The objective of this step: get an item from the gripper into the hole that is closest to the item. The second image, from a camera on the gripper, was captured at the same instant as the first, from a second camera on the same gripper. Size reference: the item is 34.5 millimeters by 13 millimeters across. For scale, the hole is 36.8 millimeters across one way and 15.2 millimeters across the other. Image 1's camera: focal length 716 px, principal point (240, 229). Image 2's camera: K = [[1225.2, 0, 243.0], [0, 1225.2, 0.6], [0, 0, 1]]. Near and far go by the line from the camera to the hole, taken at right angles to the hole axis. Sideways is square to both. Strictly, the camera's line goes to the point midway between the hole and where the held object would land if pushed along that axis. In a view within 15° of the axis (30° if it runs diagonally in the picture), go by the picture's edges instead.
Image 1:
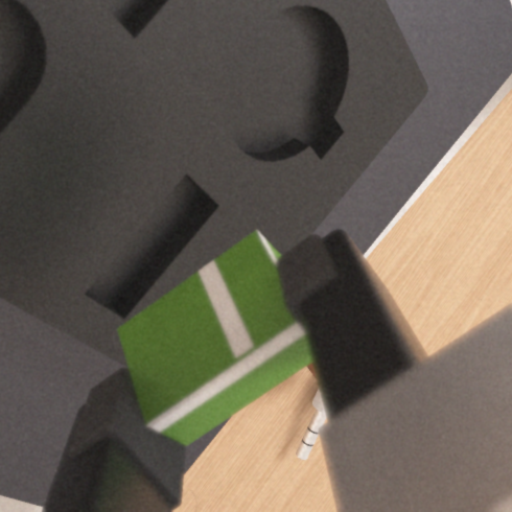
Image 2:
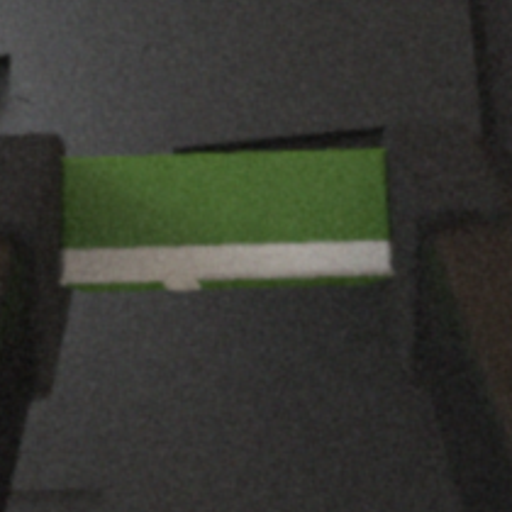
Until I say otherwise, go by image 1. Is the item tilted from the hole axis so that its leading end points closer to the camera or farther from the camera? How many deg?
0°
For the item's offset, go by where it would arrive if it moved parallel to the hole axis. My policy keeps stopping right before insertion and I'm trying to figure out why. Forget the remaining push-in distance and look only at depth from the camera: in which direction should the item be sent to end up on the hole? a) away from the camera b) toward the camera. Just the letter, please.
a
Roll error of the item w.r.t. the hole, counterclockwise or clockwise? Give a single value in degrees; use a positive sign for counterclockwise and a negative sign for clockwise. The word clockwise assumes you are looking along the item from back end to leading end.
-1
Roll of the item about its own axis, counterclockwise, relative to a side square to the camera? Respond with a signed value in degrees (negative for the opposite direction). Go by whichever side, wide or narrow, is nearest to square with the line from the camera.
18
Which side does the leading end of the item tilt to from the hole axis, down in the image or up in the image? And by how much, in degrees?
Up, 19°
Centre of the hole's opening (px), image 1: (154, 248)
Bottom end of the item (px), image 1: (202, 292)
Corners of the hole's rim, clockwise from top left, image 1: (186, 173), (219, 205), (124, 319), (84, 294)
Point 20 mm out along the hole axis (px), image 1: (200, 288)
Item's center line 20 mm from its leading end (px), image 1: (234, 369)
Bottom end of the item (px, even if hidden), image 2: (226, 234)
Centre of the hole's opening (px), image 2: (290, 187)
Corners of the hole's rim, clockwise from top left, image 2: (172, 147), (409, 123), (418, 229), (175, 248)
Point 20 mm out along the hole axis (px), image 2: (248, 169)
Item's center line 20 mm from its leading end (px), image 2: (225, 218)
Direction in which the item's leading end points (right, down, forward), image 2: [-0.01, 0.27, 0.96]
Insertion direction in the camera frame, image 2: [0.32, 0.26, 0.91]
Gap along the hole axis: 30 mm
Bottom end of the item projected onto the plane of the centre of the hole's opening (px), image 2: (293, 251)
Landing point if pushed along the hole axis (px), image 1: (131, 229)
